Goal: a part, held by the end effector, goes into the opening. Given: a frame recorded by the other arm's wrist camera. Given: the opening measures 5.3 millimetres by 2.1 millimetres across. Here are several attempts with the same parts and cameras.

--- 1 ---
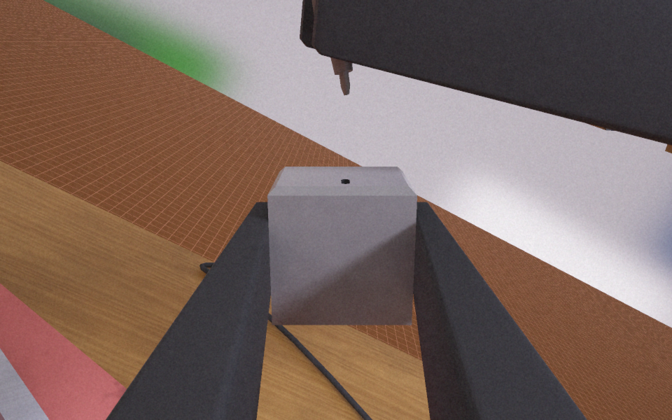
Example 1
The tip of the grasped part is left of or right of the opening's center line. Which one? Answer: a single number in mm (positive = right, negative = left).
0.2
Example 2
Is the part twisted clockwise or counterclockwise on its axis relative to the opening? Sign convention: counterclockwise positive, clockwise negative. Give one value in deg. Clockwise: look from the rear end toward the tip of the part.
13
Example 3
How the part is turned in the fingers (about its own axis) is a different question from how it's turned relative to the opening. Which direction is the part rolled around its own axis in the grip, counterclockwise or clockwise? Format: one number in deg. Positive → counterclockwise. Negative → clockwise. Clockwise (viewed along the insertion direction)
2
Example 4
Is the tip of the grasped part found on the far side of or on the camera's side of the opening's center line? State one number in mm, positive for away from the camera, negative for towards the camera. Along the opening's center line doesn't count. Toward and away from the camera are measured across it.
1.5
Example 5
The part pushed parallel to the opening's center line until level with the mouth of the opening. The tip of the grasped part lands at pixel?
(346, 180)

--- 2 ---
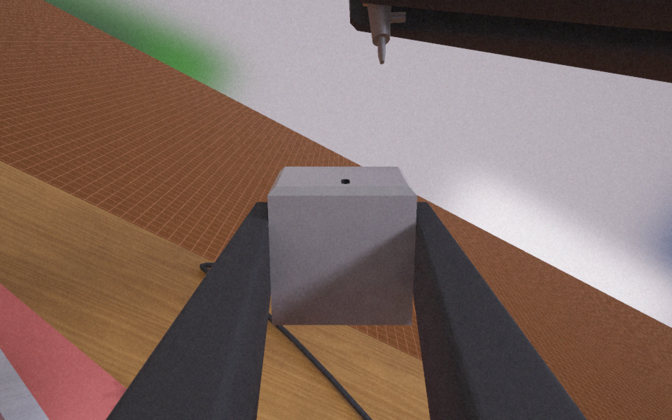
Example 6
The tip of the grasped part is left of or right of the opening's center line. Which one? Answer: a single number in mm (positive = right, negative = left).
8.3
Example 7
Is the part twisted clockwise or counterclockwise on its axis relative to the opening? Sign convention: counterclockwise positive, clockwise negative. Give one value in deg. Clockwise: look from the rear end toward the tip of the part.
1
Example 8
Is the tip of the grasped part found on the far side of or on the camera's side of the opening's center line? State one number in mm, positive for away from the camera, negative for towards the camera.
0.5
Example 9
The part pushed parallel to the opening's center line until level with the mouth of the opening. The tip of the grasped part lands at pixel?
(379, 181)

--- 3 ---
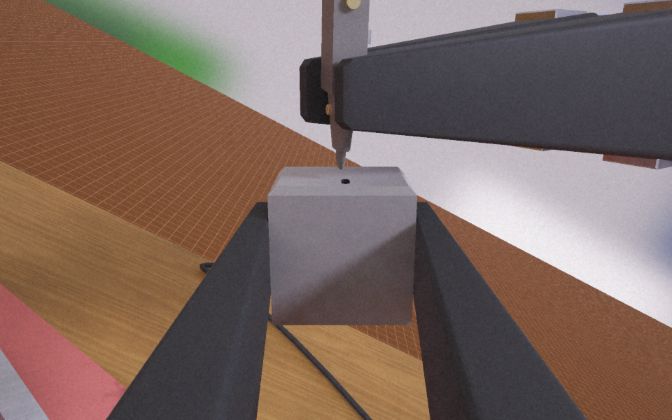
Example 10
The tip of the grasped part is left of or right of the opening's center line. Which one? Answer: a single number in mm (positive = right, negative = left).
-1.3
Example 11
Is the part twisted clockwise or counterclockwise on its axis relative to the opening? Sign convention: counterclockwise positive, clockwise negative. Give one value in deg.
15
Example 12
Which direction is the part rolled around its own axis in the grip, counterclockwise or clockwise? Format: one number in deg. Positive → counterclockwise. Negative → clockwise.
-18
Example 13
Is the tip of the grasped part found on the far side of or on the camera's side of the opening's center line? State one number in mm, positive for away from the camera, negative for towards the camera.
2.2
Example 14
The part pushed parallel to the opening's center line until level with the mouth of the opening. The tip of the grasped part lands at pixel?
(340, 179)

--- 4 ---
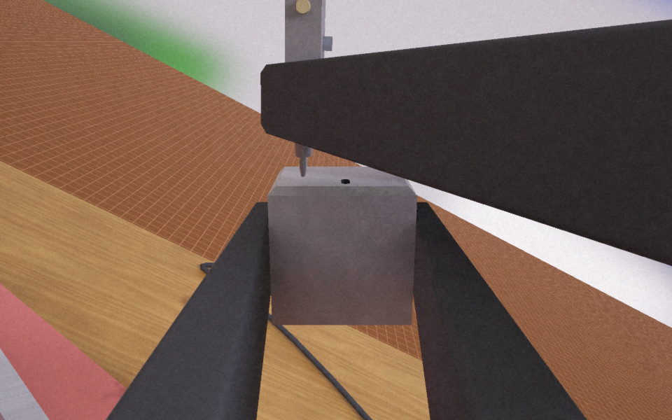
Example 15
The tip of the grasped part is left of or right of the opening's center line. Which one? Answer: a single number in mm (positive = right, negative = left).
-10.2
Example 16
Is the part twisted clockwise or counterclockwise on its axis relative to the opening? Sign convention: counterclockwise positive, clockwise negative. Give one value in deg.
-3
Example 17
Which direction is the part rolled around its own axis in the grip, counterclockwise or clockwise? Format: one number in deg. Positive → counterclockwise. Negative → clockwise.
19
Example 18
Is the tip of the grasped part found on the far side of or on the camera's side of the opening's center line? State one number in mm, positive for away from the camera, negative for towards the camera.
0.6
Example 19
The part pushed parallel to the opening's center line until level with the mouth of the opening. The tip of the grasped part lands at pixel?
(303, 181)

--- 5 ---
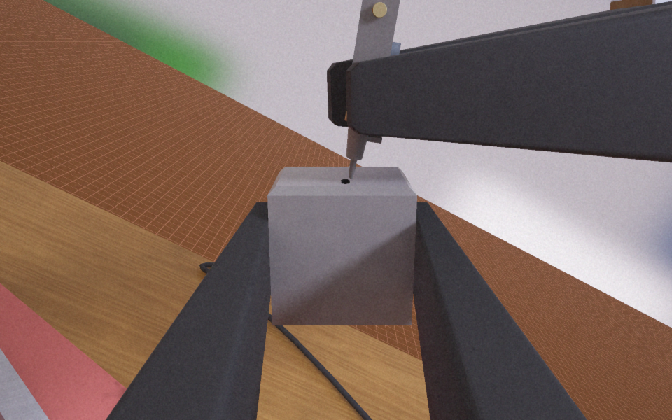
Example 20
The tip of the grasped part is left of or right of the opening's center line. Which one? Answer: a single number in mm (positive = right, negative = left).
1.3
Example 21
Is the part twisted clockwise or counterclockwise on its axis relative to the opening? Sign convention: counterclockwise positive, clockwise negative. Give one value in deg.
-2
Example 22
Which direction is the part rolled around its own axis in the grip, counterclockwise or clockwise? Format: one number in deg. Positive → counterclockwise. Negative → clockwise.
-18
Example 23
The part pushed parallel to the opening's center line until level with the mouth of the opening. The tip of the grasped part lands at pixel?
(350, 181)

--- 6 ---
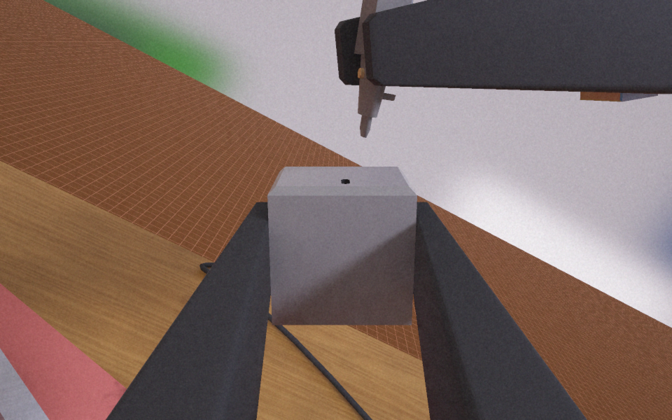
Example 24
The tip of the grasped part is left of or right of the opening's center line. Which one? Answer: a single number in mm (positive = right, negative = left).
4.2
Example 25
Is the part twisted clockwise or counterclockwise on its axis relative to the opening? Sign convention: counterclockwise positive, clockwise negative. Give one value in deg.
16
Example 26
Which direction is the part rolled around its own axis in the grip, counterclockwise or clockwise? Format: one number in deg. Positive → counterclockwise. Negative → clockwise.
-6
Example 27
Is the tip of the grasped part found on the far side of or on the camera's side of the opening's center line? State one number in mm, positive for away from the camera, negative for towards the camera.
1.3
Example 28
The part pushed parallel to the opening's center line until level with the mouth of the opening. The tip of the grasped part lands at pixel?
(362, 180)

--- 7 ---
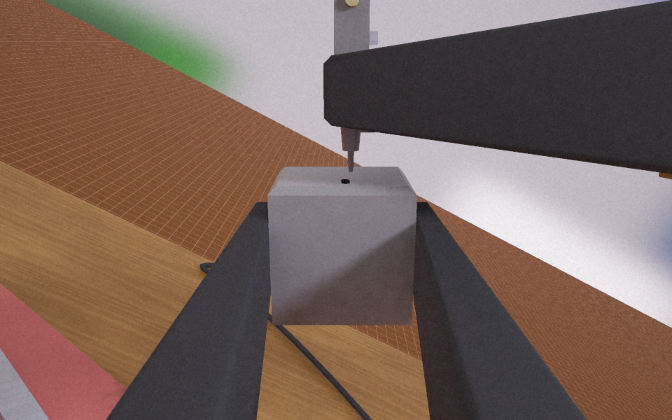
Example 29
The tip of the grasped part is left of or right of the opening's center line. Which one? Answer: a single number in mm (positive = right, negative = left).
1.2
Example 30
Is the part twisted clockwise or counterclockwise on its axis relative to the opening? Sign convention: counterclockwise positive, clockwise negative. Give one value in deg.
0
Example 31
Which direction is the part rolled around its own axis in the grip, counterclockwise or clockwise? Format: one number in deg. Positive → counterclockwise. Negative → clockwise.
0
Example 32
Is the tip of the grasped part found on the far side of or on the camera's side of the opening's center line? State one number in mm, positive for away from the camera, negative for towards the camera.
-0.4
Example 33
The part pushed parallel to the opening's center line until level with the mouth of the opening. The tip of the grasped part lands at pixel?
(350, 181)

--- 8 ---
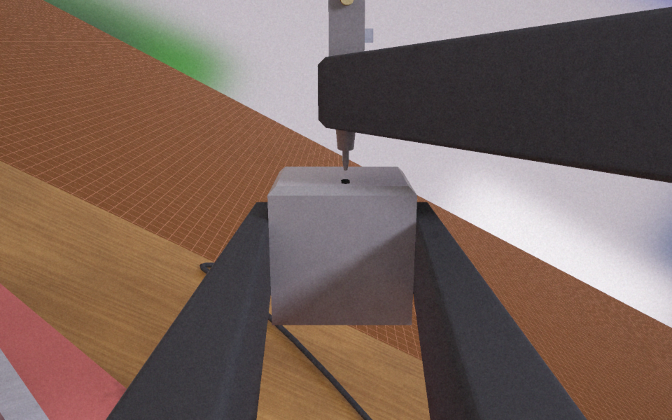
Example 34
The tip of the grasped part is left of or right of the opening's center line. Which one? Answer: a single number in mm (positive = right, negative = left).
0.0
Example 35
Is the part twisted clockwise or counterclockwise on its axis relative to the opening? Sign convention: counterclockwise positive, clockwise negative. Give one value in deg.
0
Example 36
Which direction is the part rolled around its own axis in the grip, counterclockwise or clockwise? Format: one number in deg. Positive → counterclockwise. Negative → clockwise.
0
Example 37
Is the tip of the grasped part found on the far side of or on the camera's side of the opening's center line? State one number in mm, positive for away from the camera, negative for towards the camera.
0.0
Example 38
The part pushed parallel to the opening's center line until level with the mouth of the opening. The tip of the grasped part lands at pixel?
(345, 181)
